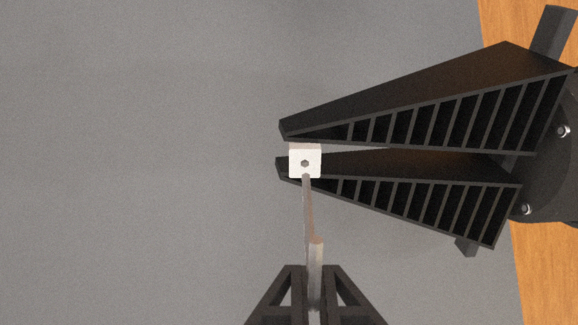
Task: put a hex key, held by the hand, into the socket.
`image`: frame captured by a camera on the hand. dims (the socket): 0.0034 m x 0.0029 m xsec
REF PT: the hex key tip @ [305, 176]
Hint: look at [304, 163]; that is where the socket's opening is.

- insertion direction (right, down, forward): [0.00, -0.51, 0.86]
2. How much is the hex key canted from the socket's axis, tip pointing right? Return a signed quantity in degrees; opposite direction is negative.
0
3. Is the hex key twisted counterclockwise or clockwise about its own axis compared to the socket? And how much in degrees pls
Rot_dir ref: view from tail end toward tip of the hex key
Unclear from this view: probably between 9° clockwise and 22° counterclockwise. I'd look again from closer, or from another side.
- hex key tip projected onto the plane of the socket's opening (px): [304, 162]
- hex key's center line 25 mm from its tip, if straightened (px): [308, 225]
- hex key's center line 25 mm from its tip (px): [308, 225]
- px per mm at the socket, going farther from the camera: 2.5
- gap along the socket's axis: 0.90 cm
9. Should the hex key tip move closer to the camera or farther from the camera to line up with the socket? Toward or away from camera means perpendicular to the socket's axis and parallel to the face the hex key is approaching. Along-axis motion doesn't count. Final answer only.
farther
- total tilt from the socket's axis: 0°
